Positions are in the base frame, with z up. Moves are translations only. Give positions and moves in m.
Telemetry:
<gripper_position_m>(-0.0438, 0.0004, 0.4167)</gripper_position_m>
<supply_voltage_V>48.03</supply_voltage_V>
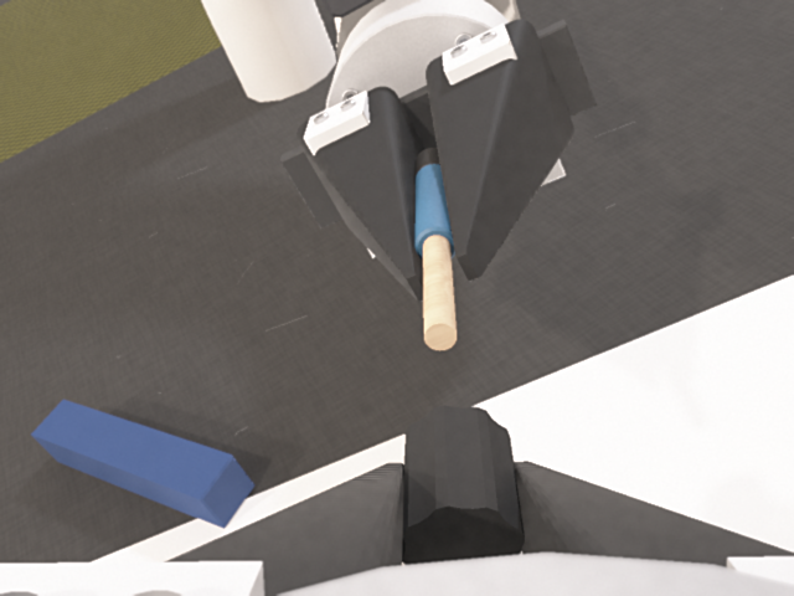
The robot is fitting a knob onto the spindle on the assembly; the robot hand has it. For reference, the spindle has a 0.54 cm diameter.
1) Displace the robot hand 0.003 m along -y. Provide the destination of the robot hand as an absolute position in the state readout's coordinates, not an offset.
(-0.0438, -0.0026, 0.4167)
